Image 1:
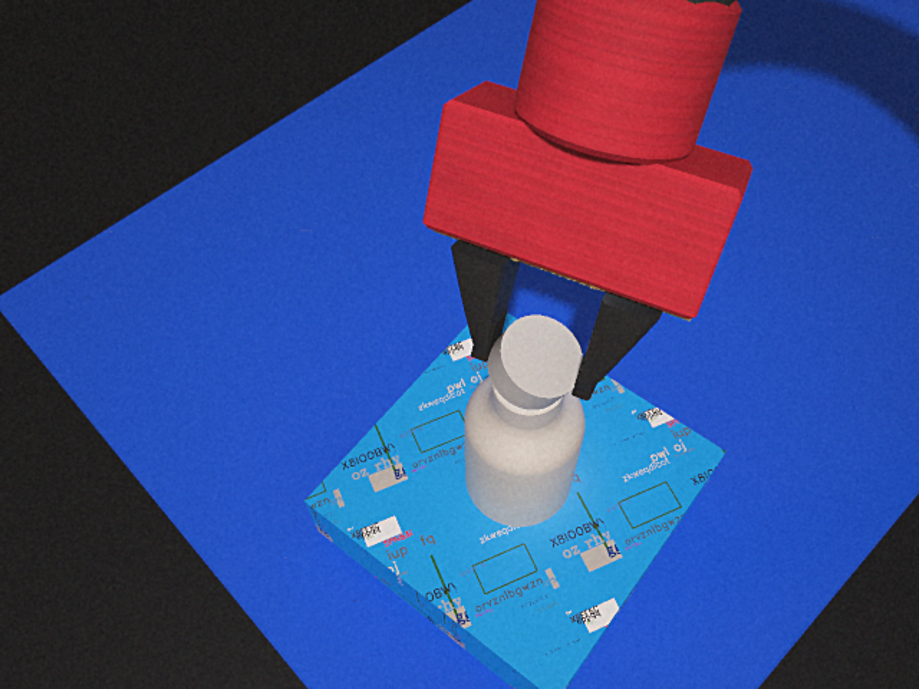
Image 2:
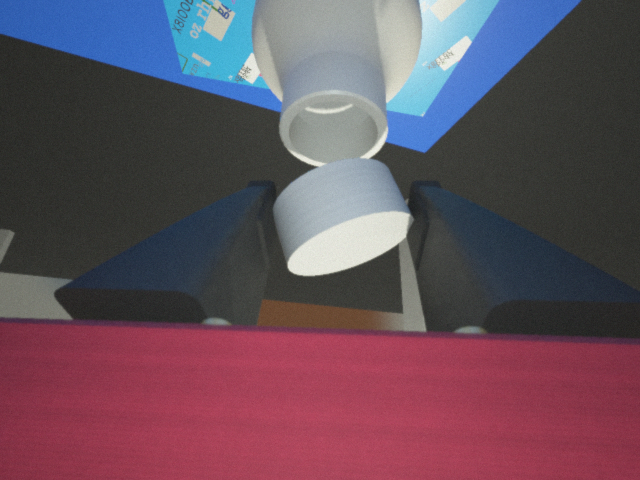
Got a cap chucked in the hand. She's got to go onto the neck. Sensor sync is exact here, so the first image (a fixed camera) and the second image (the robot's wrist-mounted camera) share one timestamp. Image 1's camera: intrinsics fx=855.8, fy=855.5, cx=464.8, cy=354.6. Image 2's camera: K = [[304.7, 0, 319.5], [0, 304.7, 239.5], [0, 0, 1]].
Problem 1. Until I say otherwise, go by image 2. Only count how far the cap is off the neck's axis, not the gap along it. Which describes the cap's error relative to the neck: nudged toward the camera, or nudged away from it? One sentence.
It's nudged away from the camera.

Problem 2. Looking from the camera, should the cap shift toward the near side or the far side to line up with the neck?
Near side

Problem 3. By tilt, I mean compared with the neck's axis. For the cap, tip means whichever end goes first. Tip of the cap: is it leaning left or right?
Left.
